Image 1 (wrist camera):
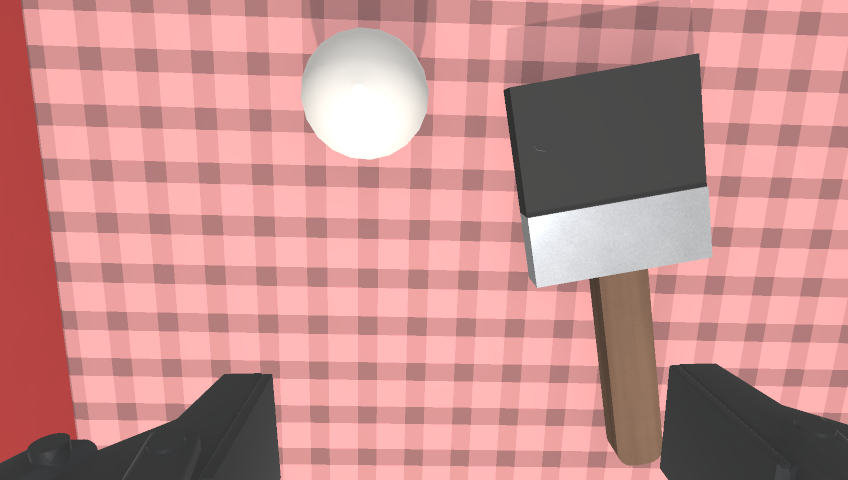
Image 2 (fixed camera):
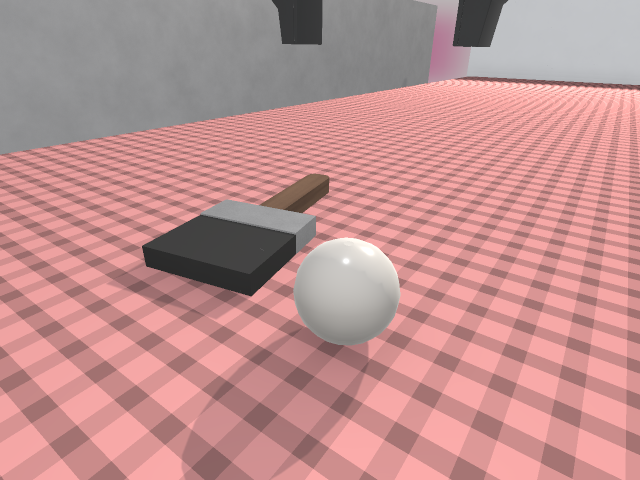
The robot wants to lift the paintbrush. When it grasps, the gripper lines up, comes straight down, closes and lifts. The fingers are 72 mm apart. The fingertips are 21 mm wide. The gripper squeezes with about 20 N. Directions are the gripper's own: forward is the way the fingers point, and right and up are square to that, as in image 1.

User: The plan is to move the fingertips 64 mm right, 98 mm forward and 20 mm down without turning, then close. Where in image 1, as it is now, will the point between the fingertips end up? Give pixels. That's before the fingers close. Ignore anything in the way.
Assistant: (609, 321)

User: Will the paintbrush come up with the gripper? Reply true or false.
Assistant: true

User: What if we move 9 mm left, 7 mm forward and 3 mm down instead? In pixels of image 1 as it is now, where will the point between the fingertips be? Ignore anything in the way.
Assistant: (424, 417)

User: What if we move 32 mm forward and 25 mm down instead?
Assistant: (457, 440)

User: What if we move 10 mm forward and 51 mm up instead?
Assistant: (467, 140)

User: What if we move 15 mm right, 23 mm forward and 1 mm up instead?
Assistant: (526, 361)

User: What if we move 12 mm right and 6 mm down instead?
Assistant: (533, 450)

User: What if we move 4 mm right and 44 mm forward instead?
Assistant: (467, 331)
